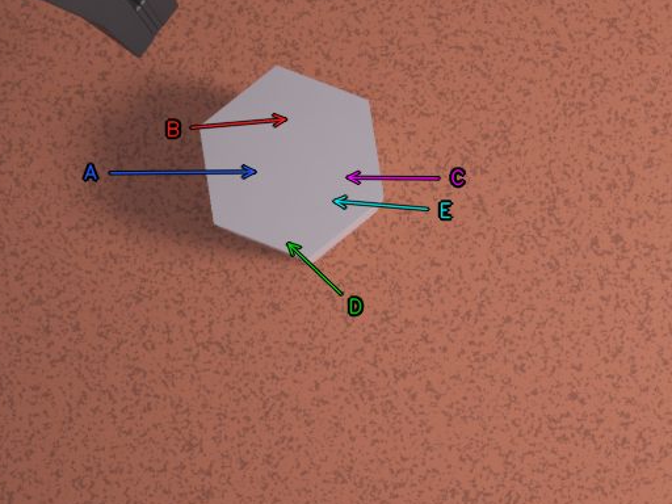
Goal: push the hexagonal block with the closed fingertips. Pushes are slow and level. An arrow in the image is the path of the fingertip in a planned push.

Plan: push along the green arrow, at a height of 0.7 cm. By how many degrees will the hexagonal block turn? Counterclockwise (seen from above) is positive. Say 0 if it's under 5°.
-16
